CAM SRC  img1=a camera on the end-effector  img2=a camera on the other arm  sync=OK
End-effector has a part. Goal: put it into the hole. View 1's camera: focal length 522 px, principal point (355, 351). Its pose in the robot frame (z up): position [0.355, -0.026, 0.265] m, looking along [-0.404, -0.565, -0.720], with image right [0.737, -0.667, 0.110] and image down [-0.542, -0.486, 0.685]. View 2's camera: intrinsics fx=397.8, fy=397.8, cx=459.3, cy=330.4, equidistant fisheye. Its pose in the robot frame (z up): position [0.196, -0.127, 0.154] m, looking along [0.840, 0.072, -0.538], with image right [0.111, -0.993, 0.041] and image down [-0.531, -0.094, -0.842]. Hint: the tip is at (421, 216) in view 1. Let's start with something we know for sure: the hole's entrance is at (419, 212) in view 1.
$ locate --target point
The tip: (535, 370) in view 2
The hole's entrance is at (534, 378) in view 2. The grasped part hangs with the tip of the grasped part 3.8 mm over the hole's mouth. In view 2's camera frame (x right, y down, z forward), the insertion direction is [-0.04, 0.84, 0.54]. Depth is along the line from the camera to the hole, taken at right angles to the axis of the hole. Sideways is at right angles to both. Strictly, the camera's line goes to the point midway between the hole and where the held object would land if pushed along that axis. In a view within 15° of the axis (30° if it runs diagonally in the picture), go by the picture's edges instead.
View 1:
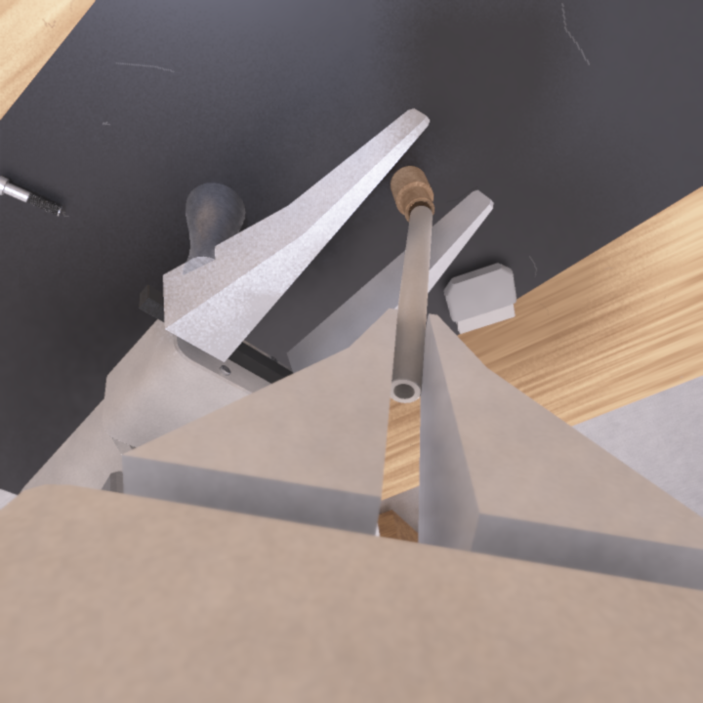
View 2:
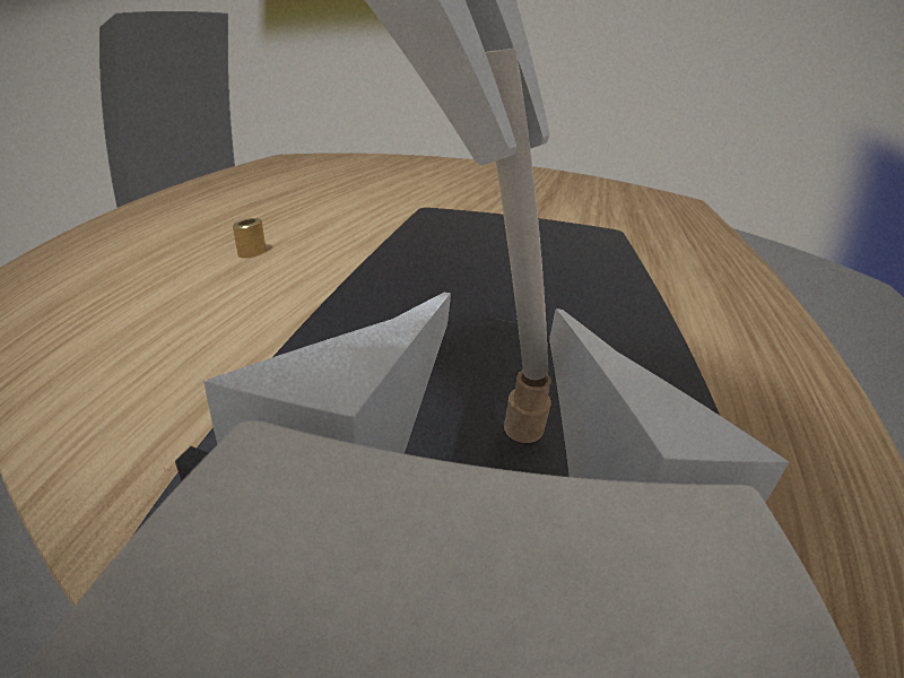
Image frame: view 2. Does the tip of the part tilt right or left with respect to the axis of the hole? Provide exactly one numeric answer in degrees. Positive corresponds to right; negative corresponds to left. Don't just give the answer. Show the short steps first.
Tip at (535, 370)
50 mm back along its center line: (525, 255)
If it were straight, that would be at (557, 245)
The difference has a component of 29.1 px left
At about 3.22 px/mm, that's 29.1 / 3.22 = 9.0 mm
Its tail end leans asin(9.0 / 50) = 10° that way, so its tip points right
Final answer: +10

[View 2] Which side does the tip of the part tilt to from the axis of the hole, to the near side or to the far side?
far side
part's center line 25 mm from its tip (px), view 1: (418, 244)
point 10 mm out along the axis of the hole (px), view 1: (424, 223)
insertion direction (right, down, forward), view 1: [-0.11, -0.69, 0.72]
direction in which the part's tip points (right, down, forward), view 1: [0.14, -0.64, 0.75]
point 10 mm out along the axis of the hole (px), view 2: (538, 357)
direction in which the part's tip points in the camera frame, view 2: [0.18, 0.76, 0.63]
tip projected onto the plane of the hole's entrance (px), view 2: (534, 378)
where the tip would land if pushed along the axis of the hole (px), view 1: (419, 212)
